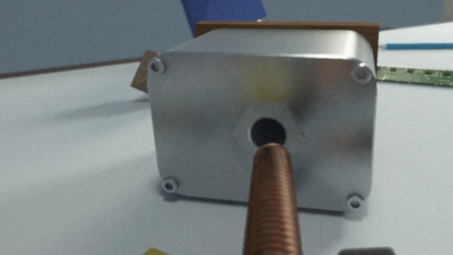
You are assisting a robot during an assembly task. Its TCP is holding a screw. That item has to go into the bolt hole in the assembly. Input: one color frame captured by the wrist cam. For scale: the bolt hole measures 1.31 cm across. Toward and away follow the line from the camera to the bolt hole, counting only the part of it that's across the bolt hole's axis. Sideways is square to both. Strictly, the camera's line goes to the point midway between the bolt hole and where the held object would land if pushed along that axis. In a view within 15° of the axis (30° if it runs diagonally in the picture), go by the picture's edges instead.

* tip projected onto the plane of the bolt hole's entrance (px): [283, 135]
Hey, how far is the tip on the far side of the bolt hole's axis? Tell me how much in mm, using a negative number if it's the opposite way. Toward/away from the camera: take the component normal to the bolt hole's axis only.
-3
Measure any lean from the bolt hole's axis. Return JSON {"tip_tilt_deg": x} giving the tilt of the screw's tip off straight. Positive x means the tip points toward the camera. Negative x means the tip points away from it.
{"tip_tilt_deg": -9.1}
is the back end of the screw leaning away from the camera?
no
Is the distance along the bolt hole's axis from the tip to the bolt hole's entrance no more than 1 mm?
no
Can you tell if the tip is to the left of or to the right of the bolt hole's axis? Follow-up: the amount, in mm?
right, 5 mm
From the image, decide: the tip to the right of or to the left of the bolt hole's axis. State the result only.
right
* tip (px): [272, 160]
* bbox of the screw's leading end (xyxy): [253, 142, 291, 177]
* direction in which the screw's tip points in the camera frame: [-0.02, -0.23, 0.97]
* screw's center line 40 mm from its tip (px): [272, 239]
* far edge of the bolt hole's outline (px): [260, 150]
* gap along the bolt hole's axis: 19 mm
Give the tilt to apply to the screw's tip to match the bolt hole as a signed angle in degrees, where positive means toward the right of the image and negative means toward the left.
+9.4°
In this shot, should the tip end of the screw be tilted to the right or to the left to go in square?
It should be tilted to the right.
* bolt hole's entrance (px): [267, 136]
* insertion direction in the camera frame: [0.19, -0.29, 0.94]
